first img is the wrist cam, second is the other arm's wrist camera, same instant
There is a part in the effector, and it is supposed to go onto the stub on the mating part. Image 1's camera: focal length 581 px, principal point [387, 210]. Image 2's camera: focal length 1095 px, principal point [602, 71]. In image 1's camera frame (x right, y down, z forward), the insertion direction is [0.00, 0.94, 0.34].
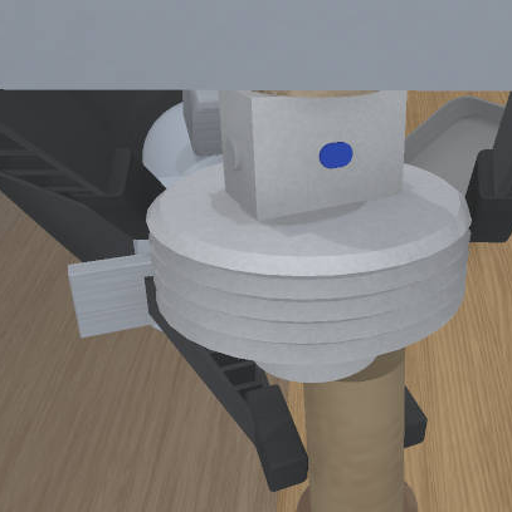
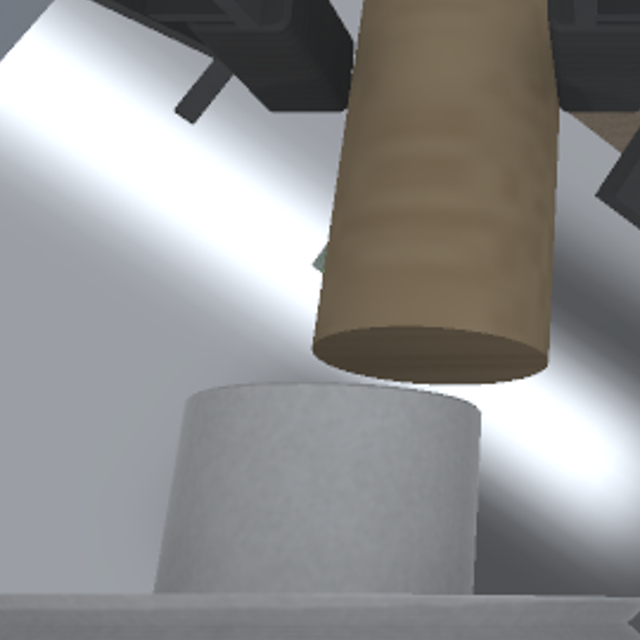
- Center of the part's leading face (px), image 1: [316, 342]
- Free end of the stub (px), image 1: [353, 350]
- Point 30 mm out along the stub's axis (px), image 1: [350, 219]
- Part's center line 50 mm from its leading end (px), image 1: [313, 97]
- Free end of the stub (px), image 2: [431, 358]
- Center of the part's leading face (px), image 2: [337, 407]
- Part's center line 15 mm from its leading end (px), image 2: [318, 587]
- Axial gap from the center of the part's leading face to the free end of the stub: 5 mm
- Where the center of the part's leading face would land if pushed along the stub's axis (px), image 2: [343, 357]
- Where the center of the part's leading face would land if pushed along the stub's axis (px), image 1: [317, 361]
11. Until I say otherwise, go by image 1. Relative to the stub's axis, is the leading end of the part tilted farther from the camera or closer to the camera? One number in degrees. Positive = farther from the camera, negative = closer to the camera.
1.9
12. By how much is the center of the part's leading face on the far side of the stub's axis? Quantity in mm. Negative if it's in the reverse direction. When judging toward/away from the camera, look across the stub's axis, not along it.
-3
